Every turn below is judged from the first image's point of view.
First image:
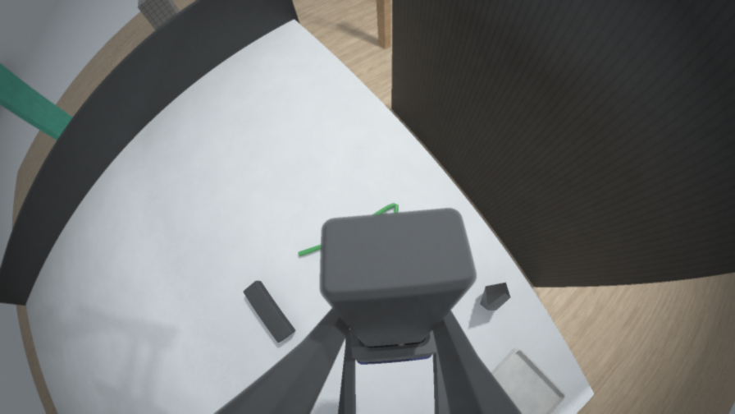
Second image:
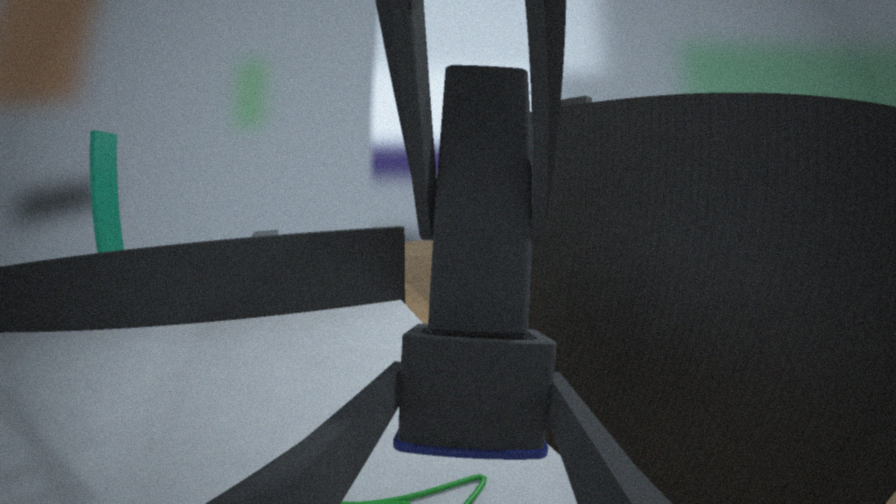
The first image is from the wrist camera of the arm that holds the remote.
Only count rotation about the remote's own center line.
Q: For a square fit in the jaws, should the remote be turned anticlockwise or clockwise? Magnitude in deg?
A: 9.9° clockwise
